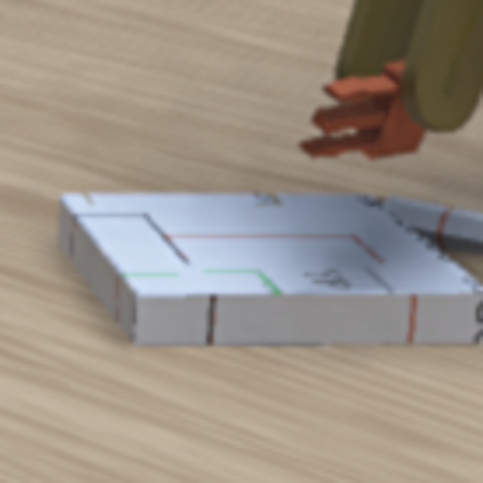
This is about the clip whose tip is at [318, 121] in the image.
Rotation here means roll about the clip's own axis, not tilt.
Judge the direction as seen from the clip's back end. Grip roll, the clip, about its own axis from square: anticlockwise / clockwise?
Anticlockwise
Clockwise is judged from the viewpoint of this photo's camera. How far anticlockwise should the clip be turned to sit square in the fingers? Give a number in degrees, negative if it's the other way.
30
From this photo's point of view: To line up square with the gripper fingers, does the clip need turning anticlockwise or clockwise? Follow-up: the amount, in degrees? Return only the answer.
Anticlockwise, 30°
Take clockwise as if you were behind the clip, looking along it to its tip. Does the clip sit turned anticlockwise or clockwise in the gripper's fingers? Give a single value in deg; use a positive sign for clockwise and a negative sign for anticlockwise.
-30
